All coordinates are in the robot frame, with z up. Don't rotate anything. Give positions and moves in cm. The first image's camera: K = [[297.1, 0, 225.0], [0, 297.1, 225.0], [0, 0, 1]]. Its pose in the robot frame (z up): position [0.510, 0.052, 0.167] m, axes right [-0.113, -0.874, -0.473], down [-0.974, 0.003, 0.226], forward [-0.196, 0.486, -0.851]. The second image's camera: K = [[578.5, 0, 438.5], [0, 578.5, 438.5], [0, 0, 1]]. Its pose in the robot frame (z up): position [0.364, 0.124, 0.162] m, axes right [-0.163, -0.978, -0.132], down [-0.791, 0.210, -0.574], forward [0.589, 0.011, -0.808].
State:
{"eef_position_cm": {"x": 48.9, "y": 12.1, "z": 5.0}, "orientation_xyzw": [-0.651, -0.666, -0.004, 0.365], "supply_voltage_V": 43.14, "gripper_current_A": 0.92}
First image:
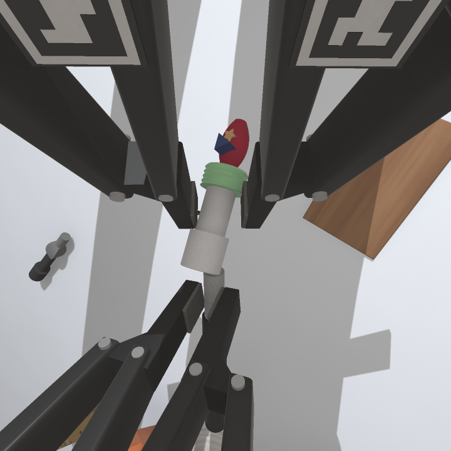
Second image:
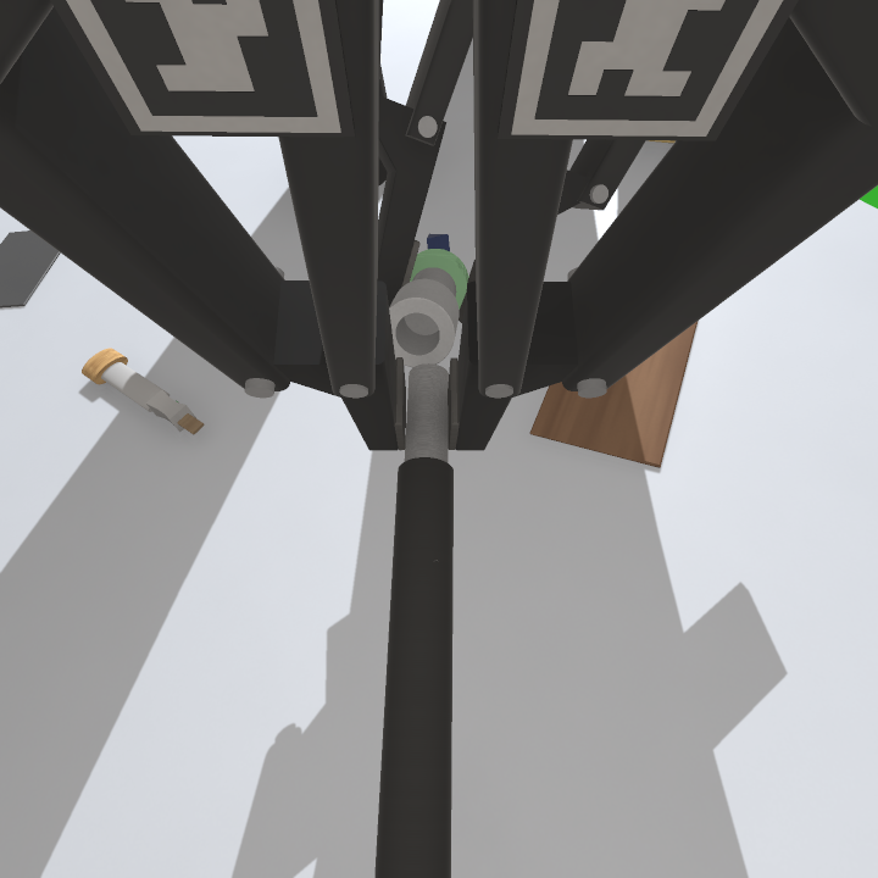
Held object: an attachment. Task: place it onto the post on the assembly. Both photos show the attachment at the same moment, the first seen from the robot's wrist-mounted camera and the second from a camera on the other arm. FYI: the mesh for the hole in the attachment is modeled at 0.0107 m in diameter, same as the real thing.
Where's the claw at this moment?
{"x": 48.9, "y": 12.1, "z": 5.0}
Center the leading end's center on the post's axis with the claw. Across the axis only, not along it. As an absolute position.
{"x": 49.0, "y": 11.9, "z": 4.1}
